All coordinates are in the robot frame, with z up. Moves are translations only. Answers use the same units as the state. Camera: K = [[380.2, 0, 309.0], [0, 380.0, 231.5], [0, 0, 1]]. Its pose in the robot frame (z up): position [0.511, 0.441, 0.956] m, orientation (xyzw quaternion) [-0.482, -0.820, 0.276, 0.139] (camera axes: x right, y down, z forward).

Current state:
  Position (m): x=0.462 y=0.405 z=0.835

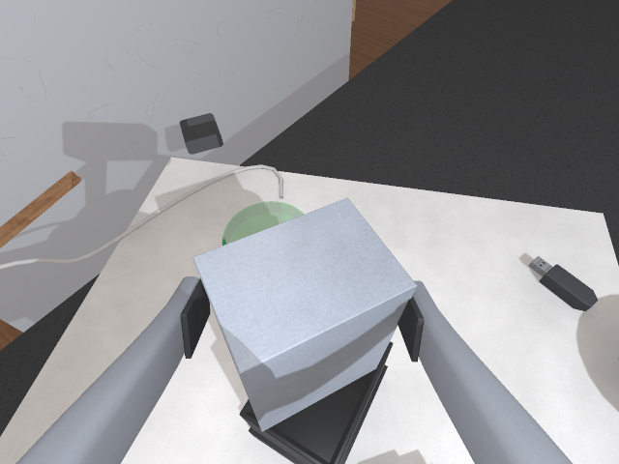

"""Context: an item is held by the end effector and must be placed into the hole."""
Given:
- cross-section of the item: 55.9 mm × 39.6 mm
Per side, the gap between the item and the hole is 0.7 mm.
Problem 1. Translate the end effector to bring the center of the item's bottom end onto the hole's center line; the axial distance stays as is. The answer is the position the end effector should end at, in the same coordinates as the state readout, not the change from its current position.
x=0.462 y=0.415 z=0.835
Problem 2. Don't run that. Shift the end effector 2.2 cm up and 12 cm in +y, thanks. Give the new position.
x=0.462 y=0.525 z=0.857
